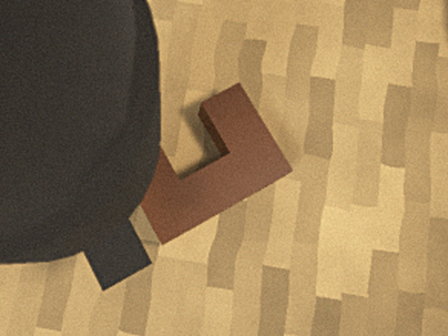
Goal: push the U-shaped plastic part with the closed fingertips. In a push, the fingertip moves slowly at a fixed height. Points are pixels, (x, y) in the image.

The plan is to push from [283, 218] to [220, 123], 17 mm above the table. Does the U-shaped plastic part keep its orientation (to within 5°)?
No.
